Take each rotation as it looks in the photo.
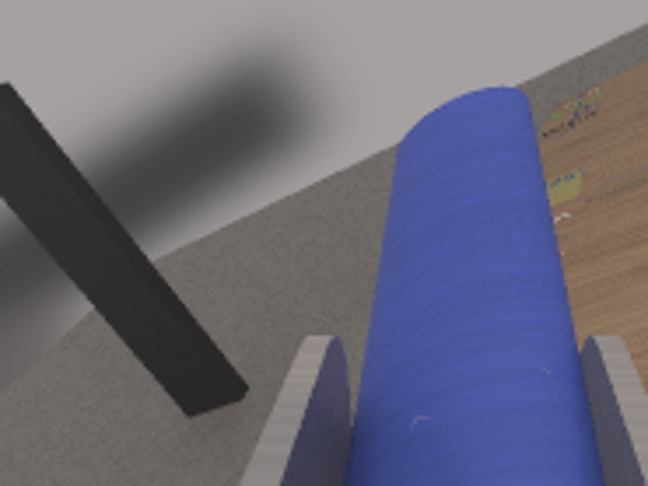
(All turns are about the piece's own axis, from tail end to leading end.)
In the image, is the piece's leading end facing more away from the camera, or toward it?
away
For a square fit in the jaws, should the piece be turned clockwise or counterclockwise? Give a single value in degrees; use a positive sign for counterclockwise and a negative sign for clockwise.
-28
